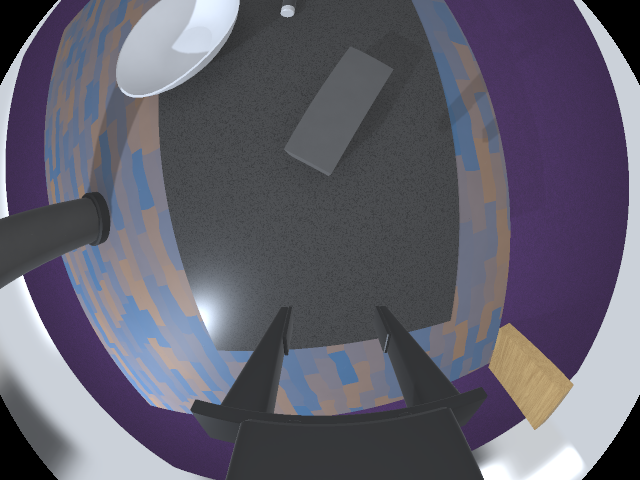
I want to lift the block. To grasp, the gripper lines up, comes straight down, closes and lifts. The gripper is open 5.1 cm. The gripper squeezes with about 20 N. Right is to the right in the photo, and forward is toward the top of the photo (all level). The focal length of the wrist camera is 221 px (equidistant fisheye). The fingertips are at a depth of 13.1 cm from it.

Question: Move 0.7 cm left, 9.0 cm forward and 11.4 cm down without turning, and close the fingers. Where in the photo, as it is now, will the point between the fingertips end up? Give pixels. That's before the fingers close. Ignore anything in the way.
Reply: [320, 172]

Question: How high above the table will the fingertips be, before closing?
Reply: 1.3 cm

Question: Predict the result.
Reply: It slips out as the fingers close.
